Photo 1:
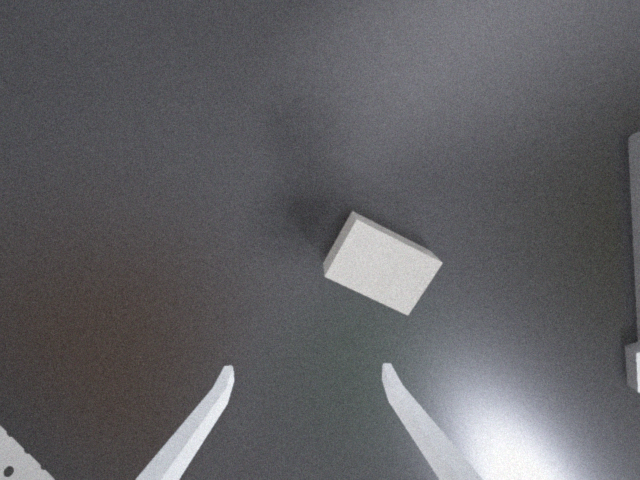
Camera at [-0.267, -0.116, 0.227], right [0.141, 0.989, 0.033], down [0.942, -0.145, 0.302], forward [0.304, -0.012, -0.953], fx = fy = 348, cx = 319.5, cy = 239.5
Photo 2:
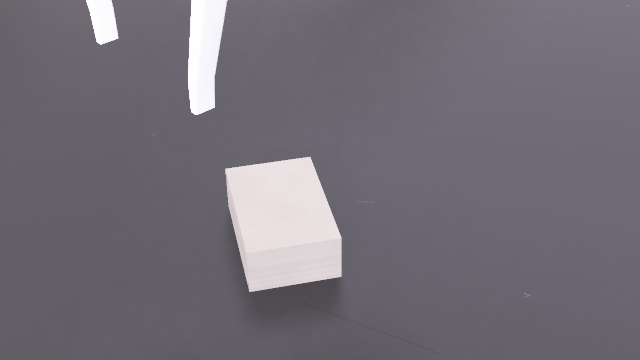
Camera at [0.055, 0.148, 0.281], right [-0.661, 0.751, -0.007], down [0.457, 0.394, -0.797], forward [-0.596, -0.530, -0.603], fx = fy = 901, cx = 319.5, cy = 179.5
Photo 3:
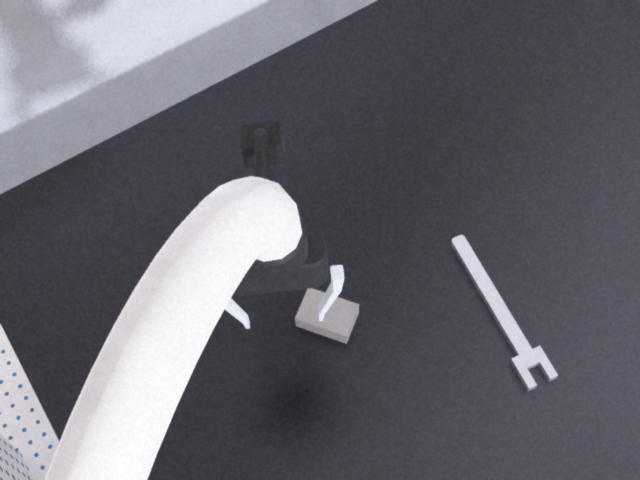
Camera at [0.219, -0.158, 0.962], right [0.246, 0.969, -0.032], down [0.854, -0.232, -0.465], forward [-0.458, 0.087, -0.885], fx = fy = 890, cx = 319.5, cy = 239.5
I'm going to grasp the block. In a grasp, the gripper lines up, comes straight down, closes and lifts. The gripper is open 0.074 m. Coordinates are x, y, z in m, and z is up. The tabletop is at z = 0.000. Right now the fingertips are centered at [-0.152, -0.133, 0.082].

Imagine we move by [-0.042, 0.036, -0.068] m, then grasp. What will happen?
A finger hits the block on the way in.
